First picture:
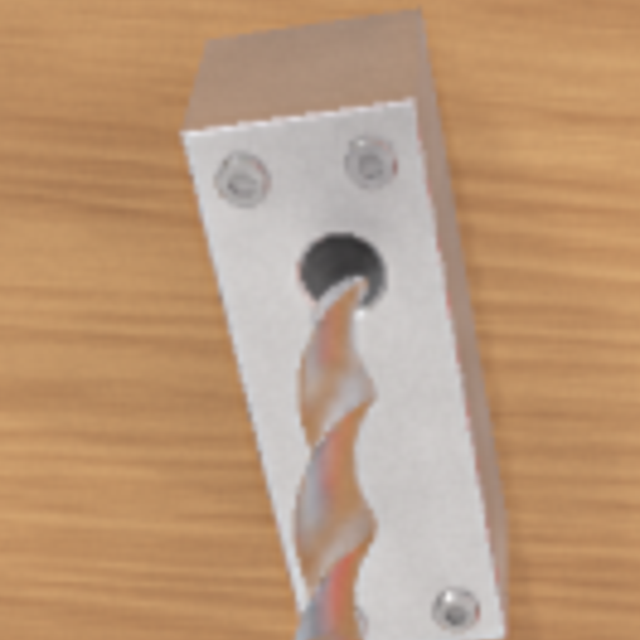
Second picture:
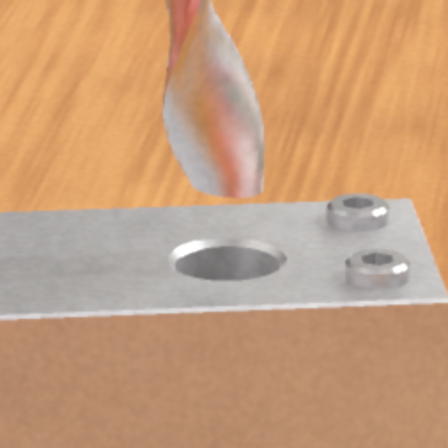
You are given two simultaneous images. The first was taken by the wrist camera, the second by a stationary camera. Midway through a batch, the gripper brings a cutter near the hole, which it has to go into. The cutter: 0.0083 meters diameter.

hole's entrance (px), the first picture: (342, 276)
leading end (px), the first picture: (338, 302)
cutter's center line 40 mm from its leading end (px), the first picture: (336, 555)
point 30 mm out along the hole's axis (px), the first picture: (325, 408)
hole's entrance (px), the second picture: (227, 259)
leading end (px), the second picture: (226, 186)
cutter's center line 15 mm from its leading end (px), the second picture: (192, 20)
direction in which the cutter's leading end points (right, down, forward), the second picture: [0.15, 0.87, 0.47]
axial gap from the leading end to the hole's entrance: 7 mm
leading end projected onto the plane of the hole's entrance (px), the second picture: (227, 259)
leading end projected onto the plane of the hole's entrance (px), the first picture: (342, 276)

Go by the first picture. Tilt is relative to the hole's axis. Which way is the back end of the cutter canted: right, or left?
It's canted right.

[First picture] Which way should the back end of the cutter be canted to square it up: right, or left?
It should be canted left.

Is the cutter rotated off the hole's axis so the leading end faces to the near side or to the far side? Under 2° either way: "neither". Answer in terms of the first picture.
near side
